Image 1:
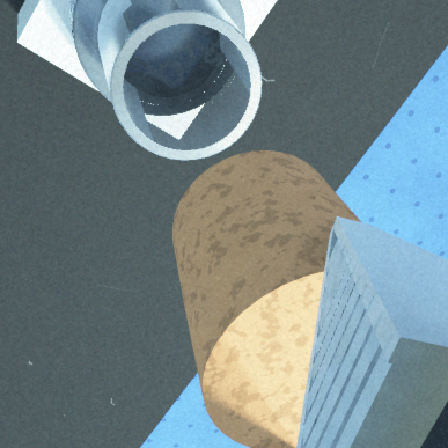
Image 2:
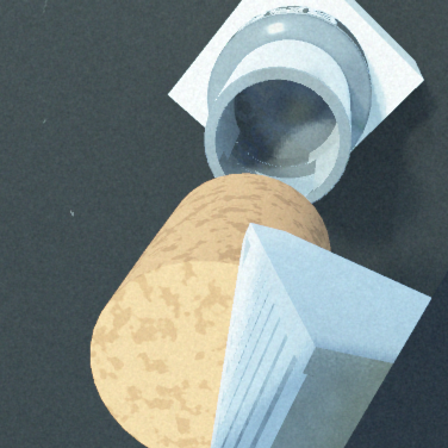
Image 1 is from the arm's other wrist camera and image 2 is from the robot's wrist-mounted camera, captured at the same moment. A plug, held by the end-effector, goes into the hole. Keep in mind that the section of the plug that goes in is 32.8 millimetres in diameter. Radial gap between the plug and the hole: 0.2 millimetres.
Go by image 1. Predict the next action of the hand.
It's lined up and straight, so guide it straight in.
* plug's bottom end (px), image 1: [255, 227]
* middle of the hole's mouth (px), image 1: [188, 90]
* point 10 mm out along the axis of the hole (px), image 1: [196, 105]
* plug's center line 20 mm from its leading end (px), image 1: [286, 291]
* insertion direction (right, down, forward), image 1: [-0.29, -0.61, 0.73]
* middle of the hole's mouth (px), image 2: [276, 143]
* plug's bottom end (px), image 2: [246, 253]
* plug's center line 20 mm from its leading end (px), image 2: [231, 307]
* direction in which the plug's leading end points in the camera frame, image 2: [0.17, -0.52, 0.84]
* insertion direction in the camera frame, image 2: [0.17, -0.52, 0.84]
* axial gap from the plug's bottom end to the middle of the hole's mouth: 68 mm
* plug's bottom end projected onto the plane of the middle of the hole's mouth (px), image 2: [276, 143]
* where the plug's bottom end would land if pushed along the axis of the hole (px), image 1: [189, 91]
